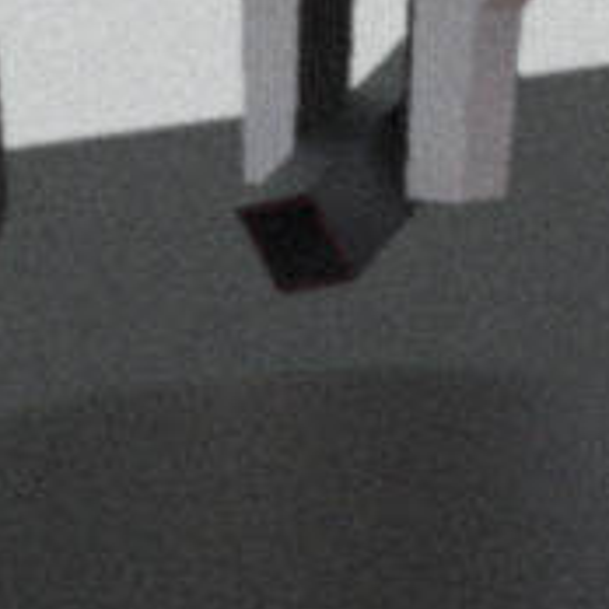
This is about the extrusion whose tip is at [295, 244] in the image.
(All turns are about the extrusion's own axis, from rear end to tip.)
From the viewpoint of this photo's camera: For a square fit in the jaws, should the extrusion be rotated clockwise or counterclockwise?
Clockwise

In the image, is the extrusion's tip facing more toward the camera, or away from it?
Toward
